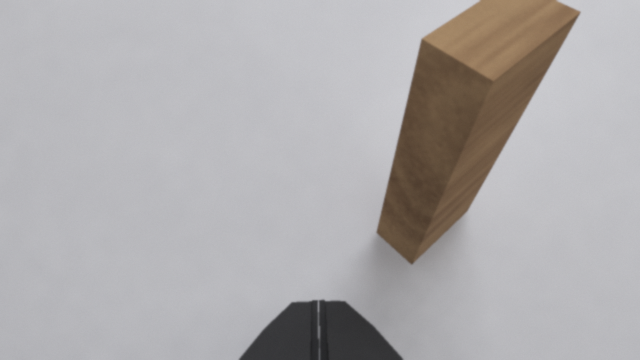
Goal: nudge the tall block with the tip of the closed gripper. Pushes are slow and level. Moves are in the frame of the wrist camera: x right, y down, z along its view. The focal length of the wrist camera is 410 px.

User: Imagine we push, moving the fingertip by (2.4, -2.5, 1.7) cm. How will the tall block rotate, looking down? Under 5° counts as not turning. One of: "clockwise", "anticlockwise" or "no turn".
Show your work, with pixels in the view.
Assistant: The push goes from (318, 308) to (393, 215).
In the view, it goes mostly up.
The center of mass is at (451, 151). Projected to the push's height, it's at (427, 209).
The push's line passes left of the center of mass.
Pushing up, left of the center of mass, turns it clockwise.
Answer: clockwise

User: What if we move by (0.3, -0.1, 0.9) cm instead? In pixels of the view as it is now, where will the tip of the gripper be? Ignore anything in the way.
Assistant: (327, 296)

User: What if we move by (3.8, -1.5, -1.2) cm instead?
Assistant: (468, 262)
